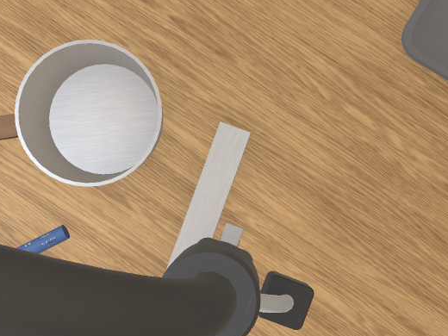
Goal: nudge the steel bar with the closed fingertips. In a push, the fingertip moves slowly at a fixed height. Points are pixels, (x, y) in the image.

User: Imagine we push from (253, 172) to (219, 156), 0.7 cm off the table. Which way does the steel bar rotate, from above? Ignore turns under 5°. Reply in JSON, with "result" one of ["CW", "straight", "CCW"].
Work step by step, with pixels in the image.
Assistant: In the image, it goes mostly left.
The center of mass is at (207, 204).
The push's line passes above the center of mass.
Pushing left, above the center of mass, turns it counterclockwise.
Answer: {"result": "CCW"}
